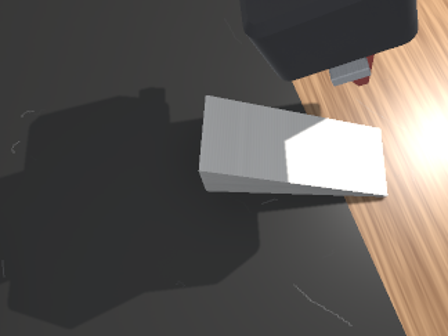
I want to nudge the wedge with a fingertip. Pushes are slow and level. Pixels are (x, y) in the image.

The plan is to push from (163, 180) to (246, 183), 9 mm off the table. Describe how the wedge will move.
It slides, and turns counterclockwise by about 15° (seen from above).
